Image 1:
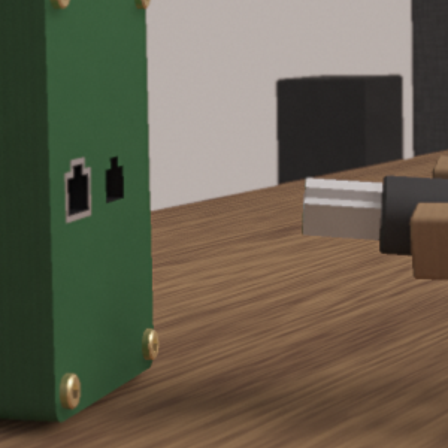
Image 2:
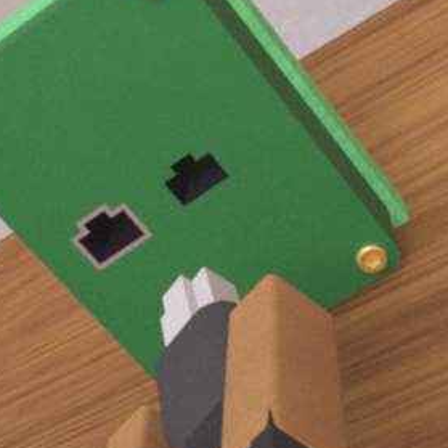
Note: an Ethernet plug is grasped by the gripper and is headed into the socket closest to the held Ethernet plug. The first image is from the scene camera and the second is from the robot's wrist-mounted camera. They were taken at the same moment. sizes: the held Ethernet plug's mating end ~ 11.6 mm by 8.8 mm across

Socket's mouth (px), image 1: (114, 184)
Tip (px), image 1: (303, 208)
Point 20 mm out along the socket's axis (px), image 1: (209, 184)
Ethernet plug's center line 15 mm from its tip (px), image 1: (381, 214)
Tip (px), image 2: (197, 301)
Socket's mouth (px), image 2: (196, 179)
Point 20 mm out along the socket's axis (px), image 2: (189, 227)
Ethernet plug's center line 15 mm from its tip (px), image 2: (210, 351)
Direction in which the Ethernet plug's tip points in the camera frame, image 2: [-0.23, -0.29, 0.93]
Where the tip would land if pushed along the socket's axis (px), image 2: (210, 195)
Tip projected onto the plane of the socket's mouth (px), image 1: (115, 206)
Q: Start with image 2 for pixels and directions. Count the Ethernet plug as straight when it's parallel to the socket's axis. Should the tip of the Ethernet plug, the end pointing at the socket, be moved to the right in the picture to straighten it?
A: Yes
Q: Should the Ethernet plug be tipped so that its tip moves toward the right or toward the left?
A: Its tip should move toward the right.
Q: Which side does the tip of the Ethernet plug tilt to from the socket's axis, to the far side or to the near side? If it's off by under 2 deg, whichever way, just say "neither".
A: Far side
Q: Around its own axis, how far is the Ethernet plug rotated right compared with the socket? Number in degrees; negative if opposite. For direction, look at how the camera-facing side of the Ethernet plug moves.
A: -14
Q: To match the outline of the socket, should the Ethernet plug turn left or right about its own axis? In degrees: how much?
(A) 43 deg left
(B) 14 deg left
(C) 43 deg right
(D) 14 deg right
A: D
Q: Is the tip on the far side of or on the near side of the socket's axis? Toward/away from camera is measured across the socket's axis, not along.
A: Far side
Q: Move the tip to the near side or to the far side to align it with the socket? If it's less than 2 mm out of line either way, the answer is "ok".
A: Near side
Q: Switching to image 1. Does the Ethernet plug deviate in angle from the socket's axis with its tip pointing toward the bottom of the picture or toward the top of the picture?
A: Up
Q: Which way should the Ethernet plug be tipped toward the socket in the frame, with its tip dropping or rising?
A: dropping
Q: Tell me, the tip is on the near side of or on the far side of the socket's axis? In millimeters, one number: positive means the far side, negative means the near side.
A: +1
